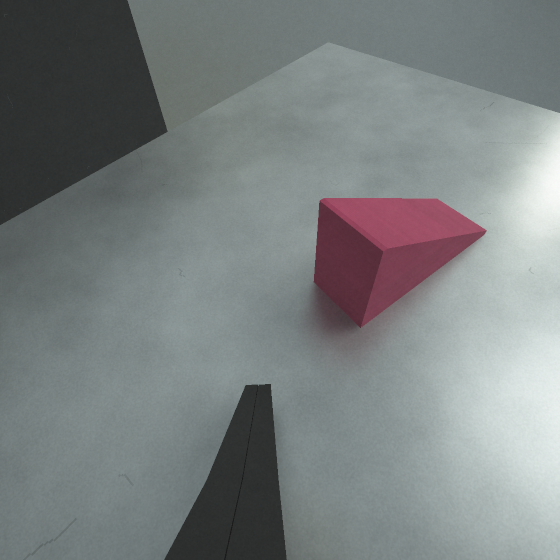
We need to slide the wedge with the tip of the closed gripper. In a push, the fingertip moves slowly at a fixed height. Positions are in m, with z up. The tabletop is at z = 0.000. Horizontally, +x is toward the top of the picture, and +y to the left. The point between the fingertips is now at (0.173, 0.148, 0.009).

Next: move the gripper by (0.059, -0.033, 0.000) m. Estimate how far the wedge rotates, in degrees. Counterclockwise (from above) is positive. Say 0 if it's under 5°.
-14
